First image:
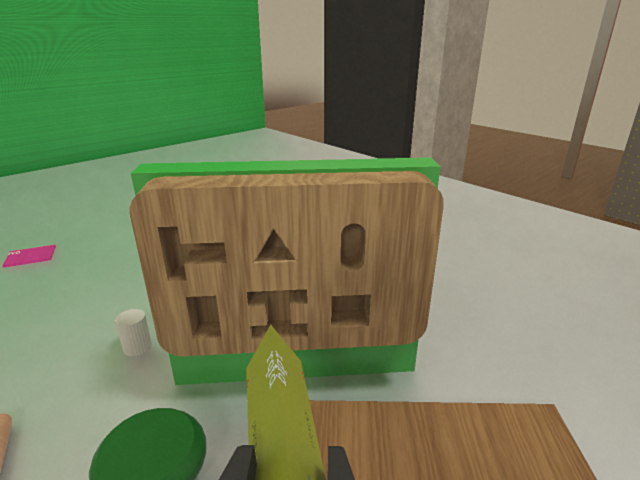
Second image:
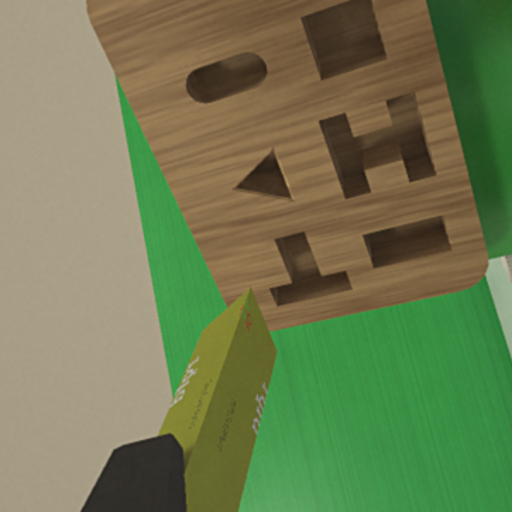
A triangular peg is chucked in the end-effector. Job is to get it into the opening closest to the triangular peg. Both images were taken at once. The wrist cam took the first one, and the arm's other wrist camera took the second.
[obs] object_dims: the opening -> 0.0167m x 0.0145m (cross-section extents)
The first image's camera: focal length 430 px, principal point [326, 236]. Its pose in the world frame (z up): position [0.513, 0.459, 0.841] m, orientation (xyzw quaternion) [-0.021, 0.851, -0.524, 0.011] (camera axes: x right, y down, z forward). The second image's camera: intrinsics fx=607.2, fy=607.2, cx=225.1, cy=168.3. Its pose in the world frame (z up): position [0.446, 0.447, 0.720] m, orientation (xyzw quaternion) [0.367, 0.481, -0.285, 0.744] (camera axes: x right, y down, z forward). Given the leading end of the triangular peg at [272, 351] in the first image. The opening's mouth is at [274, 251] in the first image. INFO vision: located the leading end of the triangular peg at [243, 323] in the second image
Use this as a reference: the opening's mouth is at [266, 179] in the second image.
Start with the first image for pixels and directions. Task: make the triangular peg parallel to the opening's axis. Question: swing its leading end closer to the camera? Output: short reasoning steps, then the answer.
Leading end at [272, 351]
30 mm back along its center line: [282, 435]
If it were straight, that would be at [268, 445]
The difference has a component of 9.1 px closer to the camera
At about 3.13 px/mm, that's 9.1 / 3.13 = 2.9 mm
Its tail end leans asin(2.9 / 30) = 6° that way, so its leading end points farther from the camera
=> Yes
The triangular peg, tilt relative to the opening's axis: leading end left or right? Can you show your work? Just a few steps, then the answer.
Leading end at [272, 351]
30 mm back along its center line: [282, 435]
If it were straight, that would be at [268, 445]
The difference has a component of 13.5 px right
At about 4.6 px/mm, that's 13.5 / 4.6 = 2.9 mm
Its tail end leans asin(2.9 / 30) = 6° that way, so its leading end points left
=> Left
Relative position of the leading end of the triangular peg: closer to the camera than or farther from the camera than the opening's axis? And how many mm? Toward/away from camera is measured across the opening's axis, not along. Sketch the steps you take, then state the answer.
The first image: leading end at [272, 351], opening at [274, 251]
The second image: leading end at [243, 323], opening at [266, 179]
Let g be the gap along the axis, d the offset away from the first image's camera, and s the offset to the right in the first image
s ≈ 1.0 mm
In the first image it looks 28.3 mm out along the axis: 0.48 g + 0.88 d - 0.01 s = 28.3
In the second image it looks 28.6 mm out along the axis: 0.48 g - 0.31 d - 0.82 s = 28.6
Solving: g = 60.7 mm, d = -0.9 mm
=> 0.9 mm closer
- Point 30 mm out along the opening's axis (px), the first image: [272, 292]
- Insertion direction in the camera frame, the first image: [-0.08, -0.45, 0.89]
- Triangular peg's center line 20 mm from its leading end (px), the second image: [218, 397]
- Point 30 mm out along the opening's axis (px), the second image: [259, 239]
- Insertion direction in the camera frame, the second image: [0.12, -0.46, 0.88]
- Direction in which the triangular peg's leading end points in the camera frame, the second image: [0.24, -0.39, 0.89]
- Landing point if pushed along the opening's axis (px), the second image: [263, 177]
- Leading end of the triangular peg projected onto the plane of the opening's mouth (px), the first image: [277, 249]
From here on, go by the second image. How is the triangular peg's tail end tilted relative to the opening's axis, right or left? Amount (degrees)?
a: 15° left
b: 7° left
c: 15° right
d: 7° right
b
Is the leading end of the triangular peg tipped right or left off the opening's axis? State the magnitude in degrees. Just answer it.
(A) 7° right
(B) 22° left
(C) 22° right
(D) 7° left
A
